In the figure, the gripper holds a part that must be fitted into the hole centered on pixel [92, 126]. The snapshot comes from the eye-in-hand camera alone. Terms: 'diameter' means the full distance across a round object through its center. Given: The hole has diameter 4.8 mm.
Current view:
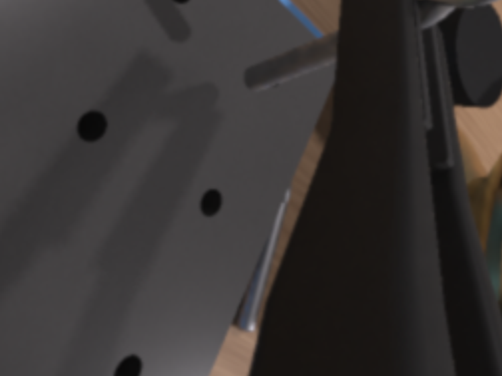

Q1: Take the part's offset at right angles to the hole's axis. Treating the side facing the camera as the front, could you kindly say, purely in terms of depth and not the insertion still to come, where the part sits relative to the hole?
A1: Behind it
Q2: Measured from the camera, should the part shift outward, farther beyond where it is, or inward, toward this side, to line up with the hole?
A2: Inward
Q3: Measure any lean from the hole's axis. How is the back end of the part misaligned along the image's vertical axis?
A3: Tilted up
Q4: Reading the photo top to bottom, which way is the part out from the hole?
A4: Toward the top
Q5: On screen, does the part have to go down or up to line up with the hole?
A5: Down
